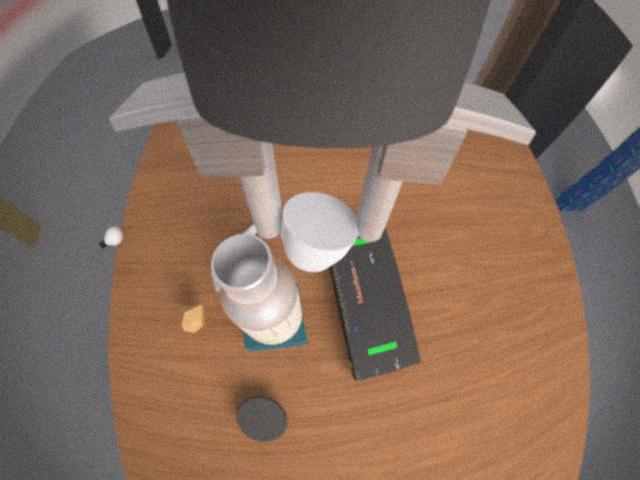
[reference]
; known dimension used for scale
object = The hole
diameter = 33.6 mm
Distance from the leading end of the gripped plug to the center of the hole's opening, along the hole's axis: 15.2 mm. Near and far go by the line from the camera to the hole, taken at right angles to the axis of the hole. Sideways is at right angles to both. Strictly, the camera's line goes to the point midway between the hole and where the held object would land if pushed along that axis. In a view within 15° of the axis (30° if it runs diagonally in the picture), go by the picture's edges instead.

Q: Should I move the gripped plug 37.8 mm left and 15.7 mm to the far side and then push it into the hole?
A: Not yet. Tilt the gripped plug's rear end 16 degrees left and 3 degrees to the near side, pivoting on its leading end. Then make that move, and push it straight in.
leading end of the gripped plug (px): (309, 250)
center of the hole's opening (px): (240, 260)
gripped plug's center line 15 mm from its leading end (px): (317, 231)
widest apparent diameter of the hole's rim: 57 px
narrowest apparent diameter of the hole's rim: 49 px
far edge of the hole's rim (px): (235, 237)
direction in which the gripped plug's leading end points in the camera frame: [-0.26, 0.62, 0.74]
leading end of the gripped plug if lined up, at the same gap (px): (233, 246)
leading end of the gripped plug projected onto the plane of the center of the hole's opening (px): (310, 263)
